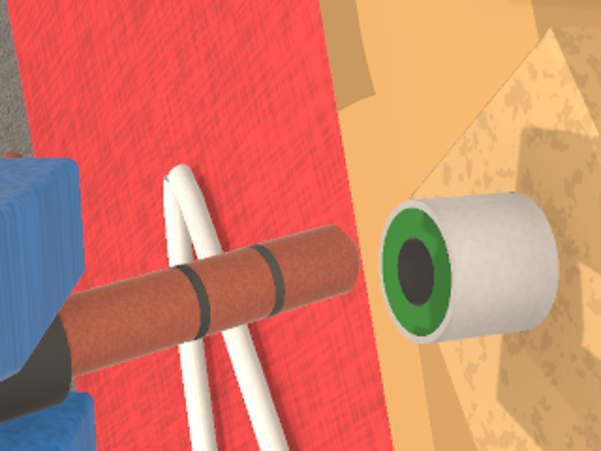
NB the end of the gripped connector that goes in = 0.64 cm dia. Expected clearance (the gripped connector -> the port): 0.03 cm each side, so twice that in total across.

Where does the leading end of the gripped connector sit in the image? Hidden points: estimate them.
(344, 256)

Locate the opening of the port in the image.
(415, 271)

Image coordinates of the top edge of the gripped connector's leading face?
(339, 232)

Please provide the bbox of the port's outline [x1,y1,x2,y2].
[397, 237, 434, 306]

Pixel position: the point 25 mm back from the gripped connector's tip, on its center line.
(98, 328)

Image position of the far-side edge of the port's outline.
(397, 273)

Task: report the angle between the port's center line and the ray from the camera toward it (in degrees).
58.0 degrees

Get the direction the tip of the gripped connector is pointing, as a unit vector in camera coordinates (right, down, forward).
[0.75, -0.17, 0.64]

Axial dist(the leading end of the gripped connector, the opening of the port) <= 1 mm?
no

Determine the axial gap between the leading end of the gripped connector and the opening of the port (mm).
13.3 mm

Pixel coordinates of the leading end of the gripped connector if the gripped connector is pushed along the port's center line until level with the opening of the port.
(466, 244)

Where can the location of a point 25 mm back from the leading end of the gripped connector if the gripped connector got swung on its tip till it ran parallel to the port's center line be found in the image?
(76, 282)

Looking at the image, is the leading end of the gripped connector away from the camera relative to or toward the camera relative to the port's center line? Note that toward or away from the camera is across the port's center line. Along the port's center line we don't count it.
toward

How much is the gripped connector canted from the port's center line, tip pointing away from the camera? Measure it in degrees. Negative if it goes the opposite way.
6.7

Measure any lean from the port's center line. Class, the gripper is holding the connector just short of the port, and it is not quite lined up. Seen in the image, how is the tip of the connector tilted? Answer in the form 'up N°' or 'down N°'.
up 8.7°
